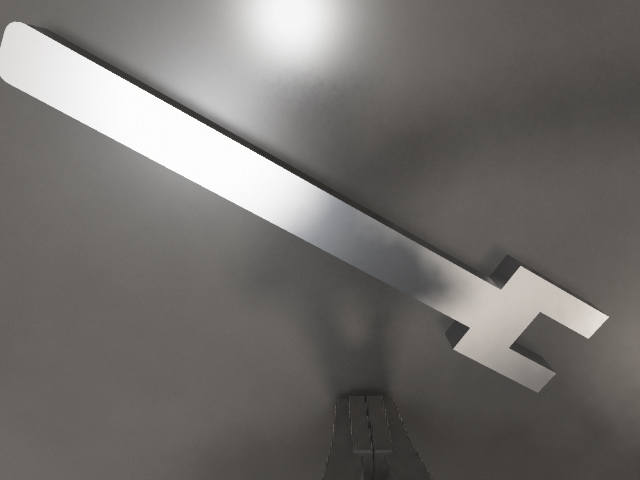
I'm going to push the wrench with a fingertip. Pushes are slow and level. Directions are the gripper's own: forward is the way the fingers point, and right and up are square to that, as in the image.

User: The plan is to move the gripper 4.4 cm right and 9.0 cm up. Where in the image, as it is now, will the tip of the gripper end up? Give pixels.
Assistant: [539, 149]

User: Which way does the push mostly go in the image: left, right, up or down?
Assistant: up

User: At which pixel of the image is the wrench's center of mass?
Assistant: [350, 231]

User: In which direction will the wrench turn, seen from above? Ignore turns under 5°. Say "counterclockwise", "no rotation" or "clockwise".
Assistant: counterclockwise
